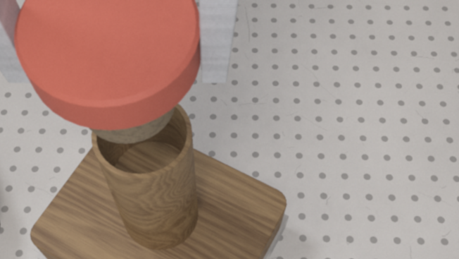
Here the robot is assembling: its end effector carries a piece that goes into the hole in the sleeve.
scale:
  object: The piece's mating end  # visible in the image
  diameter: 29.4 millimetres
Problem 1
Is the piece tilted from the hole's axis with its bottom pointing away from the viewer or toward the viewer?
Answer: away
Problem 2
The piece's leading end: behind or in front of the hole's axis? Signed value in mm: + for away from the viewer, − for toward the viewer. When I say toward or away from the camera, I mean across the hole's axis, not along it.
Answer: -7
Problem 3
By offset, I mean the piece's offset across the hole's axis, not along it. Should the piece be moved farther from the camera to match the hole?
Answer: Yes
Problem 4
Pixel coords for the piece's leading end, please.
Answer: (127, 100)
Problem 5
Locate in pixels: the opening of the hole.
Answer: (141, 133)
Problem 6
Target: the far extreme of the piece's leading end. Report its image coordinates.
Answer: (118, 62)
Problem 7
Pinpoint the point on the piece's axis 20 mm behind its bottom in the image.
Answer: (115, 56)
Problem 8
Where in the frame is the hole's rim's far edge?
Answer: (132, 96)
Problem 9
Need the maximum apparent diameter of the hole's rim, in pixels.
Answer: 91
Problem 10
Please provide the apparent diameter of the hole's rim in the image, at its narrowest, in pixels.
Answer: 77
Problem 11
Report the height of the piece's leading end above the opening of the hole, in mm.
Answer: 29
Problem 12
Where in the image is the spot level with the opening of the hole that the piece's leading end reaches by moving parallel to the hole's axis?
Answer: (141, 152)
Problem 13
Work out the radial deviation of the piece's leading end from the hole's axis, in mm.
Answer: 7
